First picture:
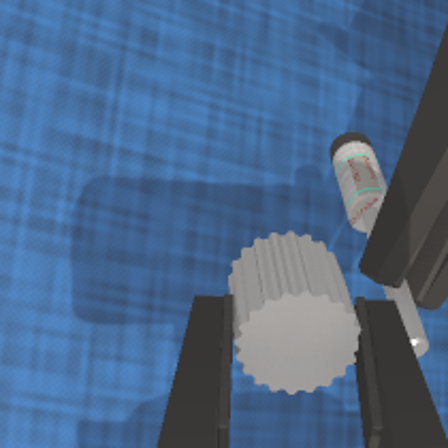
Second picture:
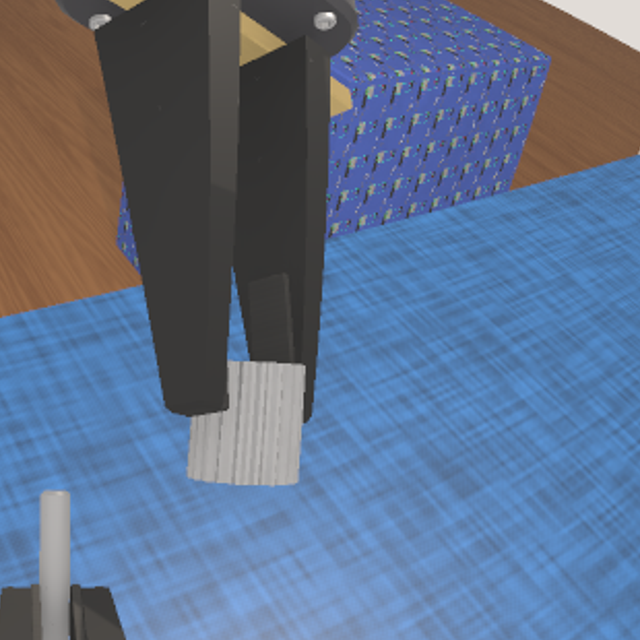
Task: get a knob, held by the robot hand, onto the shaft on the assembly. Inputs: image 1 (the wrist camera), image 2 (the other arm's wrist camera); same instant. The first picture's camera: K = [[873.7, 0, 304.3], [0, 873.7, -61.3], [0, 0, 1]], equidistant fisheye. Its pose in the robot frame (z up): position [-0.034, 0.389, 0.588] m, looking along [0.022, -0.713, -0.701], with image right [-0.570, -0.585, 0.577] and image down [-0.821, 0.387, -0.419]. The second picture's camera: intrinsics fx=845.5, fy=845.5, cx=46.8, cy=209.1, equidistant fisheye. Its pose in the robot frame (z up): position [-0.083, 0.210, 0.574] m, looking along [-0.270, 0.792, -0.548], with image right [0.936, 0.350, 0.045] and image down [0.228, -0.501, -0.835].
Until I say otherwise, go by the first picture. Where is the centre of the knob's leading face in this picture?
(284, 280)
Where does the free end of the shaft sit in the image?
(416, 350)
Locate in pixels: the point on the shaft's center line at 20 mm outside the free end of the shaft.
(440, 421)
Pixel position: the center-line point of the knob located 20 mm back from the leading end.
(298, 342)
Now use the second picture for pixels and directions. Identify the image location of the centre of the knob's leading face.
(242, 479)
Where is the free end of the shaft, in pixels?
(55, 490)
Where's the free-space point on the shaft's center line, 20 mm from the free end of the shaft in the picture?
(56, 375)
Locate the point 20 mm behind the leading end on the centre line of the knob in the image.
(249, 367)
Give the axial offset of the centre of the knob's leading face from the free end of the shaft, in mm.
1 mm
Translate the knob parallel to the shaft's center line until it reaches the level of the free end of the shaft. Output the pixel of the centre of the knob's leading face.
(242, 487)
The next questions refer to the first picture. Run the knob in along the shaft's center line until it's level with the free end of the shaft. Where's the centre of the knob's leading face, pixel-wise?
(283, 275)
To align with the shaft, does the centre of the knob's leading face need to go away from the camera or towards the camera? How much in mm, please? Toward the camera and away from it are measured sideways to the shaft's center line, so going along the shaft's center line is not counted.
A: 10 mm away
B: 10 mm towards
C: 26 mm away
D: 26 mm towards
C
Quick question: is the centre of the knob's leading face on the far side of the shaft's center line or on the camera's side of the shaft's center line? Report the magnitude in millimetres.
camera's side, 26 mm
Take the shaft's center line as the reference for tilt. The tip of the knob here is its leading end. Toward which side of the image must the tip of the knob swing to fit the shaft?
Right
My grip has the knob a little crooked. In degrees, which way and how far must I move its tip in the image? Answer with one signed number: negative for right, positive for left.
-3°
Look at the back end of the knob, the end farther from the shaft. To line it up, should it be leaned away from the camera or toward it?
Away
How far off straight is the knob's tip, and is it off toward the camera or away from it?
7°, away from the camera
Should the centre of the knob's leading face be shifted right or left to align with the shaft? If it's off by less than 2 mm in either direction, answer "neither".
right
